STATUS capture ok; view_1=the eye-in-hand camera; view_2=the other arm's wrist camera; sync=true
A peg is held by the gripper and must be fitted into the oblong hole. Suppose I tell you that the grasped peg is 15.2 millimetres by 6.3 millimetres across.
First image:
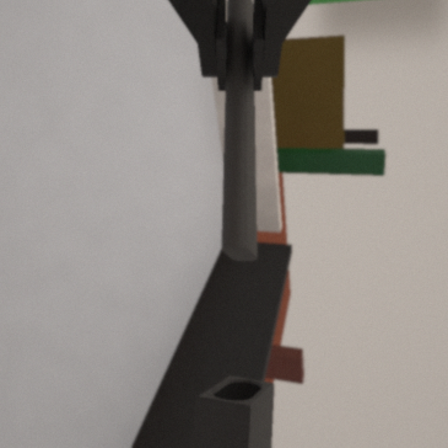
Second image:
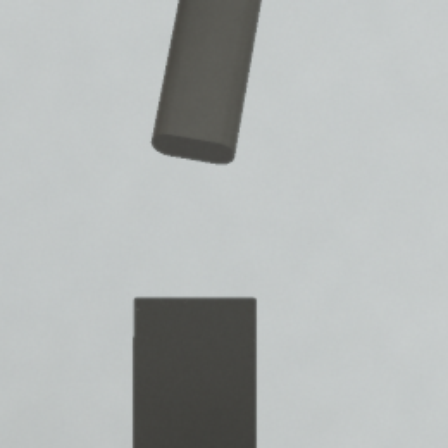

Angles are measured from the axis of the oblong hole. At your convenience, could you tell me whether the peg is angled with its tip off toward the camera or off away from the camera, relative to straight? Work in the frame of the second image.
Toward
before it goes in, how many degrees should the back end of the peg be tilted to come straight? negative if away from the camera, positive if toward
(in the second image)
+7°
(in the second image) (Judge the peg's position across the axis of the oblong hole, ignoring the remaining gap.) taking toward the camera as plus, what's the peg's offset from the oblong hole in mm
-1.7 mm
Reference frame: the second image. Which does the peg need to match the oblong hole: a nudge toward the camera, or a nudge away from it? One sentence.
It needs a nudge toward the camera.
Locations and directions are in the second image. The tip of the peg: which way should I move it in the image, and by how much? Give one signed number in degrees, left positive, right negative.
-9°
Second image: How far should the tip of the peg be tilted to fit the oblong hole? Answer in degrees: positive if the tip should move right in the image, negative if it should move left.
+9°
